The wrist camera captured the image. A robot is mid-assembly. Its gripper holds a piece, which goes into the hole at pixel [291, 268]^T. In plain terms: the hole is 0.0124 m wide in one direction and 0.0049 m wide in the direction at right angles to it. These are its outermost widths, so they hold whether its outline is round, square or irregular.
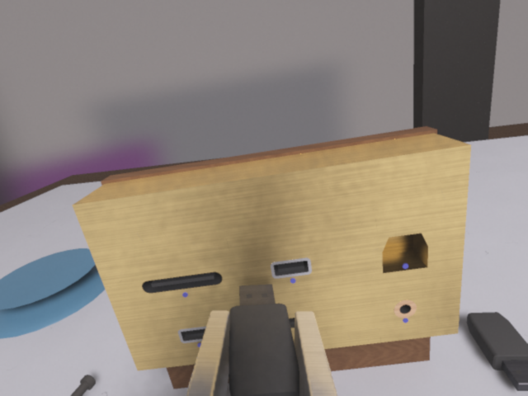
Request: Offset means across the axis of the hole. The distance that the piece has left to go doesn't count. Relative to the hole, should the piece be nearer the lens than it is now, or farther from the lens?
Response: Nearer

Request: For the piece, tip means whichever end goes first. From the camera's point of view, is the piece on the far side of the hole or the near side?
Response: The far side

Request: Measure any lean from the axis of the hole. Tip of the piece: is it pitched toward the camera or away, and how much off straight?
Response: Toward, 5°

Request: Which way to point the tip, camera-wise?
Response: Away from the camera.

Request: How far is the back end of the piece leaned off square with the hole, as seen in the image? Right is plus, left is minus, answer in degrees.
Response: 5°

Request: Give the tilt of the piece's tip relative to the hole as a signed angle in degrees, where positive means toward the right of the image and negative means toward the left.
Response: -5°

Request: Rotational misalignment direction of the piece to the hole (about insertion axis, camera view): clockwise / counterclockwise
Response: clockwise

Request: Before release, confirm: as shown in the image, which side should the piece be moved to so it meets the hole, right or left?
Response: Right

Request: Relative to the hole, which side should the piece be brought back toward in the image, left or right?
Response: Right
